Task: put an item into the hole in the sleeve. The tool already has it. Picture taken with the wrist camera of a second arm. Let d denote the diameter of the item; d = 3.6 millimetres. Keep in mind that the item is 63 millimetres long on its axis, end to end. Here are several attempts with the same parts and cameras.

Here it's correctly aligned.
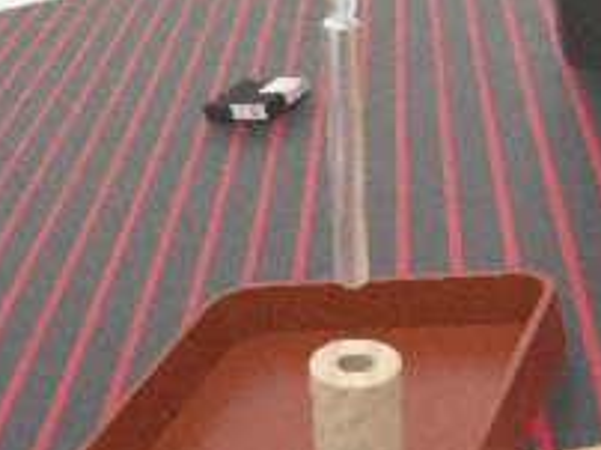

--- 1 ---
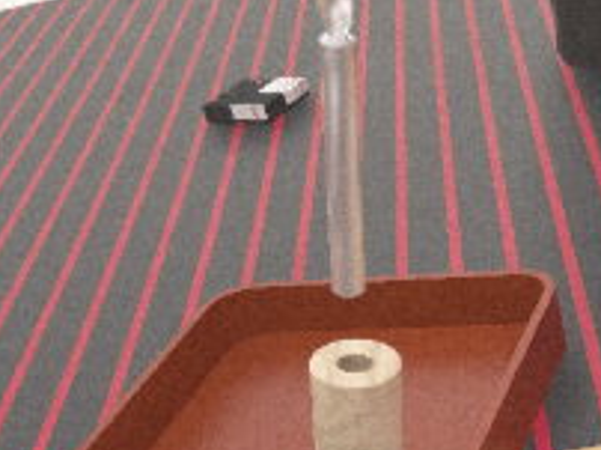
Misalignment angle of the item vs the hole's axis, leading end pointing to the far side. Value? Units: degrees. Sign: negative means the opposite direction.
0
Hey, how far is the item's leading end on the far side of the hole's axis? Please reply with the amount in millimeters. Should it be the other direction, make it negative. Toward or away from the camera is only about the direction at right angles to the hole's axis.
+1.2
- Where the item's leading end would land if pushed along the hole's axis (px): (351, 357)

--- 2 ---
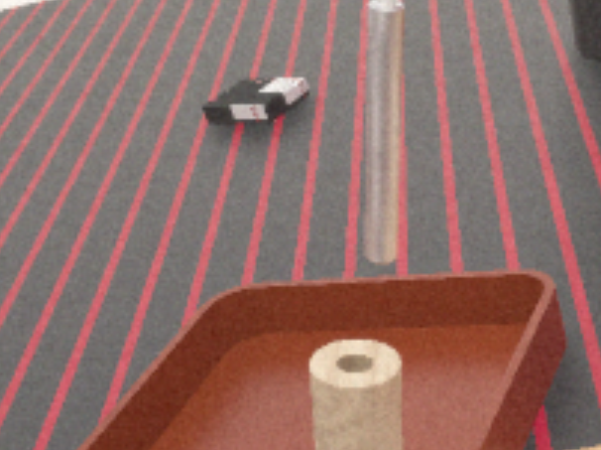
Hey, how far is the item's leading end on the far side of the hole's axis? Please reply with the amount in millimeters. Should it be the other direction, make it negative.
+4.4
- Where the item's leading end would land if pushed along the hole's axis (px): (383, 342)

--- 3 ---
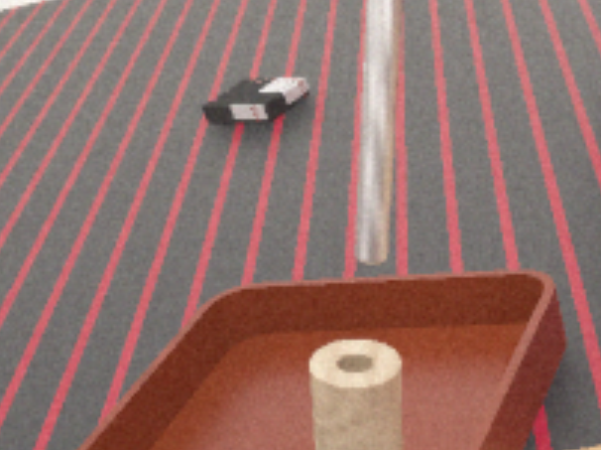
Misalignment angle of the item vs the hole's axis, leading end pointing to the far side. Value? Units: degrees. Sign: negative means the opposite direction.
-8
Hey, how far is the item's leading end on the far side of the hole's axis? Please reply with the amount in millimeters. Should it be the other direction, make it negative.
+2.4
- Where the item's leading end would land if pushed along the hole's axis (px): (373, 351)

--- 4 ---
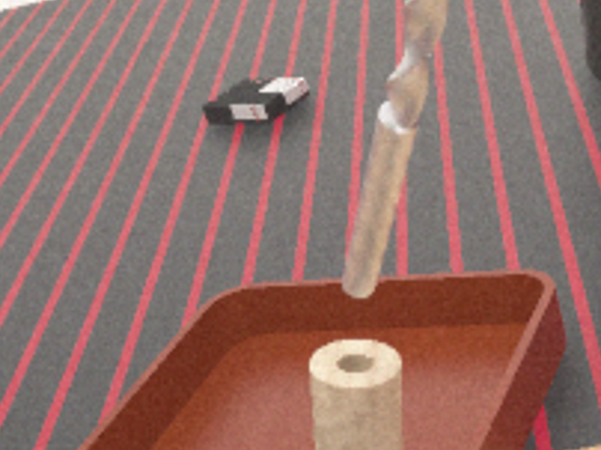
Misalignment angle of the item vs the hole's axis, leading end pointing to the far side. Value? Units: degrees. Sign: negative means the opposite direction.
+29
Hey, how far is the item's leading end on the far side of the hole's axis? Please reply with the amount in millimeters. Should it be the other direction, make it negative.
-2.3
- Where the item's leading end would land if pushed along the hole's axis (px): (361, 373)
